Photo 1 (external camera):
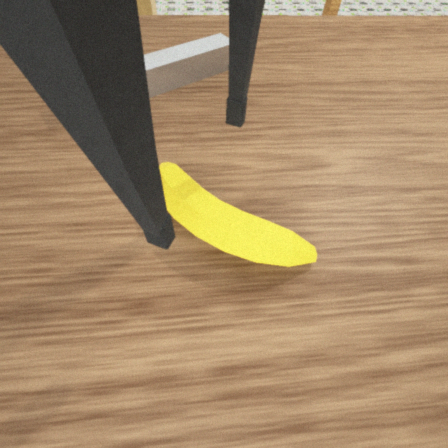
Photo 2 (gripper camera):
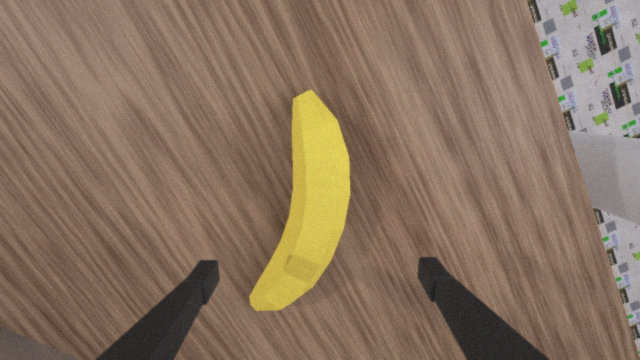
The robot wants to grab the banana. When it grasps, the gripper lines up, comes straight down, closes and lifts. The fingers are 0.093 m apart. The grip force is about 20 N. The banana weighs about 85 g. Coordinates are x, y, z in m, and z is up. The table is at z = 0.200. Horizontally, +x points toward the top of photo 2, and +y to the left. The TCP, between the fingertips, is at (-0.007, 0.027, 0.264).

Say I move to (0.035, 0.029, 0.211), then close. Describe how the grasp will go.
It's held firmly, and lifts cleanly.

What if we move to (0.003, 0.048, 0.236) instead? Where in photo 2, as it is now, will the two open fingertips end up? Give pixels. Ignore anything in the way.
(194, 227) and (364, 225)
